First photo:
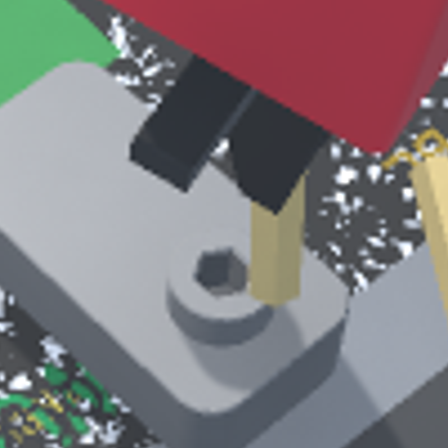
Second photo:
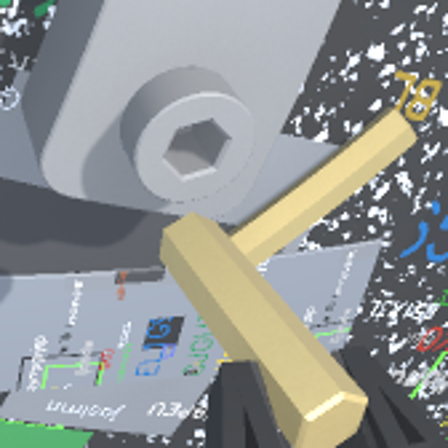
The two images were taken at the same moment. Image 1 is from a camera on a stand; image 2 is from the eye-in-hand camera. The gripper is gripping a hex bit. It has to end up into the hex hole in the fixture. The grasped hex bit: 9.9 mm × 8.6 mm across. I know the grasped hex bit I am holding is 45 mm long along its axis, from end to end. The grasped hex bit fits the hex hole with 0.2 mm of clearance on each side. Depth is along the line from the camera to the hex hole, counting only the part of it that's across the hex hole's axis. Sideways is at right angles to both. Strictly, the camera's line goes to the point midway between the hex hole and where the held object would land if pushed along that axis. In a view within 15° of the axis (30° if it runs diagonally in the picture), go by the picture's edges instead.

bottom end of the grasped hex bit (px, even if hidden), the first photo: [274, 287]
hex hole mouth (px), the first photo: [223, 272]
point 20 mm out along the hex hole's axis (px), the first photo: [231, 210]
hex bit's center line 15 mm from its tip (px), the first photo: [276, 231]
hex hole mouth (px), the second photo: [196, 150]
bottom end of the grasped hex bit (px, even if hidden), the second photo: [186, 237]
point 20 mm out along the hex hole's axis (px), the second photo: [242, 226]
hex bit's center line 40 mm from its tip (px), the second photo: [312, 399]
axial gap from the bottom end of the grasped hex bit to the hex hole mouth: 8 mm
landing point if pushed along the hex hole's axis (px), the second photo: [172, 209]
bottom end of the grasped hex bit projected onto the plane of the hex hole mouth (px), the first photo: [270, 309]
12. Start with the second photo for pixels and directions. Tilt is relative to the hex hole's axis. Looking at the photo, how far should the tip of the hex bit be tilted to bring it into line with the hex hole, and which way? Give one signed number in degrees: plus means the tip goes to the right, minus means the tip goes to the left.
7°
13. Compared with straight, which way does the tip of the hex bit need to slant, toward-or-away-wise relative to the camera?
Toward the camera
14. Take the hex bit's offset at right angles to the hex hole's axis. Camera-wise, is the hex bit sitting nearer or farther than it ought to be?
farther
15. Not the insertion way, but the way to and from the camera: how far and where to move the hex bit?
8 mm closer to the camera
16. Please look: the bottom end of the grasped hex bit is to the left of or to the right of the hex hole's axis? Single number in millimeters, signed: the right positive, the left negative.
-8
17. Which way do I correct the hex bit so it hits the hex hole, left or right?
right
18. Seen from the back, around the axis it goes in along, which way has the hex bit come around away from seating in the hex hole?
Counterclockwise
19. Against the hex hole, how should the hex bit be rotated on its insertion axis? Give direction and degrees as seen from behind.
Clockwise 16°
